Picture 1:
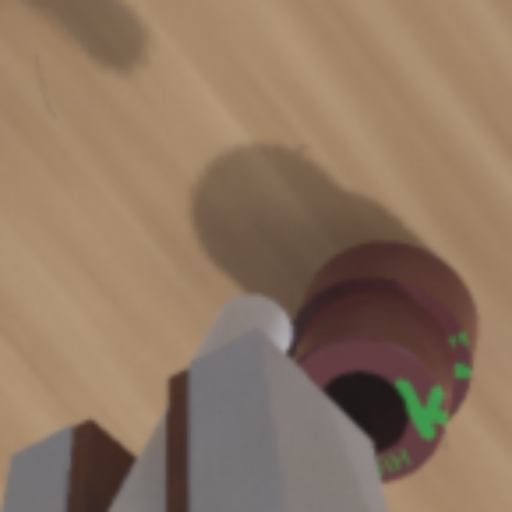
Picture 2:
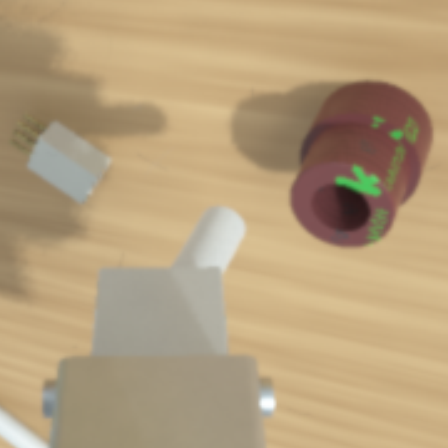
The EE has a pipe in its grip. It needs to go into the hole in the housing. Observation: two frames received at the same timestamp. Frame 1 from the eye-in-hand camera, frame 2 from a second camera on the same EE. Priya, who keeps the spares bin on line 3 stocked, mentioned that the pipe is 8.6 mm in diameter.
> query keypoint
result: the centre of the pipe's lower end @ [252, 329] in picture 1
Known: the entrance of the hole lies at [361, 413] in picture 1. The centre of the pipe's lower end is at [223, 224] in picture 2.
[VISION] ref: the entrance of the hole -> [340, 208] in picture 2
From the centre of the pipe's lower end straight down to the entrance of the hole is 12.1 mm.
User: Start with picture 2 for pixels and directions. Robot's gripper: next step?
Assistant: Move the pipe 18.2 mm to the right and 5.5 mm toward the viewer. Then guide it straight in.
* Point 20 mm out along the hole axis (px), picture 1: [336, 498]
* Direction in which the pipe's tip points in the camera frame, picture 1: [0.24, -0.44, 0.87]
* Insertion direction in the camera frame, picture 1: [0.24, -0.44, 0.87]
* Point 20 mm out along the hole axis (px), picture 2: [310, 277]
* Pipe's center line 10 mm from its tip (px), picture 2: [203, 258]
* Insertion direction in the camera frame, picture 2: [0.40, -0.66, 0.63]
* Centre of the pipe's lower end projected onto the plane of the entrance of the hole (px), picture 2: [245, 186]
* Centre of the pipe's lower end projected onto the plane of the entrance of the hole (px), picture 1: [273, 287]

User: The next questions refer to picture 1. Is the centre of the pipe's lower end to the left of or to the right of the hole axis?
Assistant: Left

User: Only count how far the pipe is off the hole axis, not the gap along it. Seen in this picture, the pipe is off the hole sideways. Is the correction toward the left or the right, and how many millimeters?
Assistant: Toward the right, 15.1 mm
